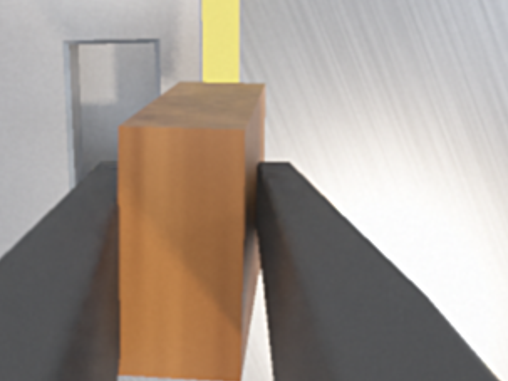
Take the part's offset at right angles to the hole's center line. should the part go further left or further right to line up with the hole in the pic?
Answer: further left
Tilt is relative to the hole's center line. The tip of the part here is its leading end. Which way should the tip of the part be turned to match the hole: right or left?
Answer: Left
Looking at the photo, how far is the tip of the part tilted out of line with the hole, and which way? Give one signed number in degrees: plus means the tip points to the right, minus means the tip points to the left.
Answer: 9°
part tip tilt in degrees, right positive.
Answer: 9
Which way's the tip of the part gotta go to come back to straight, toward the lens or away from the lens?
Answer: Toward
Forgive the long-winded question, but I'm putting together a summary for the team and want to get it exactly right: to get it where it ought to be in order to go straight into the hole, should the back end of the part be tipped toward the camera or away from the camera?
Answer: Away
